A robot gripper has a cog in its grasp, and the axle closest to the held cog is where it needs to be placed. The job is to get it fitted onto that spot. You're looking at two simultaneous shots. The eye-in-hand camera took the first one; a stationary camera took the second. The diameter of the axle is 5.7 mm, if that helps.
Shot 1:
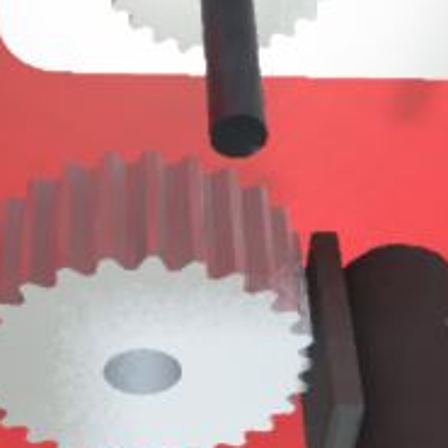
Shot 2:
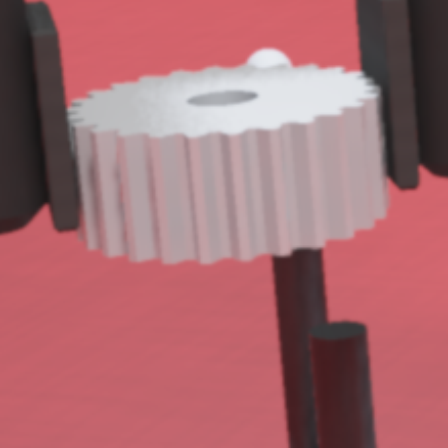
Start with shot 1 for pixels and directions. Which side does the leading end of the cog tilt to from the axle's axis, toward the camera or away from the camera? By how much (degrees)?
0°
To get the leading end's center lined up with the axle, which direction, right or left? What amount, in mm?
Right, 9.6 mm
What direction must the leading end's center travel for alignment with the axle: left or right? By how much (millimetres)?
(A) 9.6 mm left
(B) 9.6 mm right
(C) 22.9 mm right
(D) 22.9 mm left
B
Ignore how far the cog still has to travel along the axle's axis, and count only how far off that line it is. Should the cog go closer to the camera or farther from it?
Closer
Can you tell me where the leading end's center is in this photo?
(141, 268)
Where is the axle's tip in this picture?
(238, 137)
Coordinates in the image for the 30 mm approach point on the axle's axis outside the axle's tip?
(261, 399)
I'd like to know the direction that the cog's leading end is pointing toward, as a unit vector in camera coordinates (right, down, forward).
[-0.04, -0.77, 0.63]
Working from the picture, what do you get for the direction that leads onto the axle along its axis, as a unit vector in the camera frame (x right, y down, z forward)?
[-0.04, -0.77, 0.63]
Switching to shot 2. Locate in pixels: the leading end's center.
(233, 218)
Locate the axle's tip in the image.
(338, 329)
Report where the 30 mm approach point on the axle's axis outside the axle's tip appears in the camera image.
(312, 24)
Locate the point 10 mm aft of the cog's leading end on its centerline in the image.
(224, 113)
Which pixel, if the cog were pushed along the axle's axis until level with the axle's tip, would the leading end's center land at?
(246, 353)
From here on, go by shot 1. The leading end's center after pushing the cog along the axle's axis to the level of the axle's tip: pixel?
(140, 164)
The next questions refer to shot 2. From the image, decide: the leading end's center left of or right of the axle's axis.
Left
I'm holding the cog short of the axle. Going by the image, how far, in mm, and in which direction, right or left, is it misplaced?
8.8 mm, left
